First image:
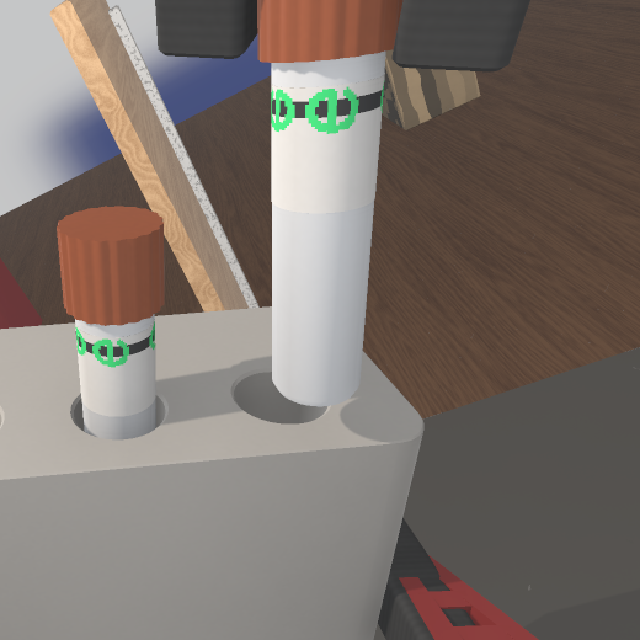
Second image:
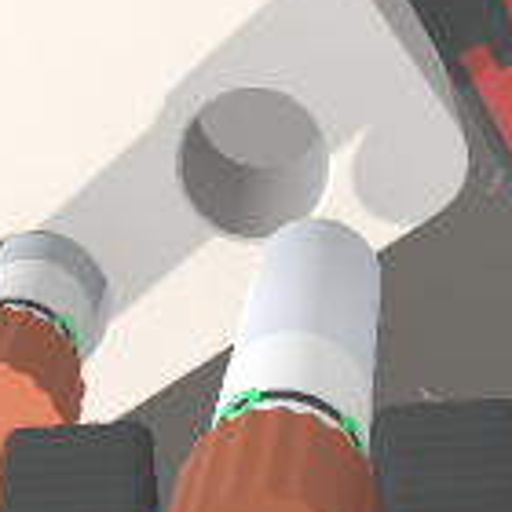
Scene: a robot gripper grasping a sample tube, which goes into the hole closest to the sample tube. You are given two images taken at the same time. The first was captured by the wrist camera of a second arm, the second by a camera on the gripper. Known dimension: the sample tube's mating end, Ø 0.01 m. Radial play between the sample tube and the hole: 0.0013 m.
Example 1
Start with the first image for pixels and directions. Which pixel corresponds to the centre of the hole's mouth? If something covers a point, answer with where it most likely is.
(280, 394)
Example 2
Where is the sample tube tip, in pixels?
(314, 384)
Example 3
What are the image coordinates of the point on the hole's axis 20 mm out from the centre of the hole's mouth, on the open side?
(293, 259)
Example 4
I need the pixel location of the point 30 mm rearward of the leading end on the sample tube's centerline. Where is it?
(324, 130)
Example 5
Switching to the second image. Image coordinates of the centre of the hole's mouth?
(254, 165)
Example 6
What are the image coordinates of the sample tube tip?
(318, 273)
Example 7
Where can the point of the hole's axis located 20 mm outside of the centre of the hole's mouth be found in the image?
(245, 244)
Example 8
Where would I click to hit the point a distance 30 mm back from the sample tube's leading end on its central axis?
(288, 450)
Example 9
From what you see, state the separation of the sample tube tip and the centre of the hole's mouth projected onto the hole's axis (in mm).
7 mm
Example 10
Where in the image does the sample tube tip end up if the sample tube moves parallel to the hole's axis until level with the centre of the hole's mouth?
(318, 243)
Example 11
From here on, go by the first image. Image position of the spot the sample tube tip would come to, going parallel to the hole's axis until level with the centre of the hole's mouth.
(308, 431)
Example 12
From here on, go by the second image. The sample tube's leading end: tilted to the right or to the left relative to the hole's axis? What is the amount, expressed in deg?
Right, 4 deg
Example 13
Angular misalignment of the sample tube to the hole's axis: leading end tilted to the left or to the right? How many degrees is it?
Right, 4 deg
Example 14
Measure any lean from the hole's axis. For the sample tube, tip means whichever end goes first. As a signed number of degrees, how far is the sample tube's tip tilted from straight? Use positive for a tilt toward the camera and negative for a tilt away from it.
+2°
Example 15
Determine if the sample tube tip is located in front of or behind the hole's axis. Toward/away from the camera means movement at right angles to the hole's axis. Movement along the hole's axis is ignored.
Behind
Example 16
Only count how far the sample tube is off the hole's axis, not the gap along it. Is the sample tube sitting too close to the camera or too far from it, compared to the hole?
Too far
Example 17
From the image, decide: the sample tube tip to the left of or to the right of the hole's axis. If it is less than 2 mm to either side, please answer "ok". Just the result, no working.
Right
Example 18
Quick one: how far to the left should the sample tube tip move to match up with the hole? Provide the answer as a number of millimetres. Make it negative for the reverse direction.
+6
